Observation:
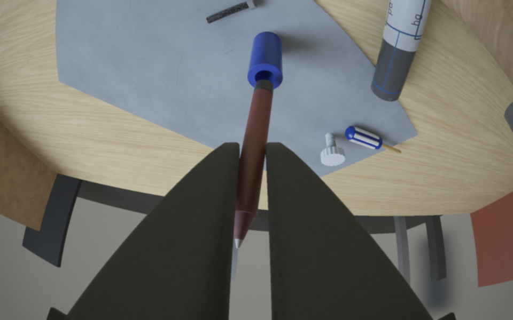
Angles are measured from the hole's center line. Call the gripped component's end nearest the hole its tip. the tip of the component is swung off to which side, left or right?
right
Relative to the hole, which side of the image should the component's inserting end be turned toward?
Left
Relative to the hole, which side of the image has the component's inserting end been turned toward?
Right
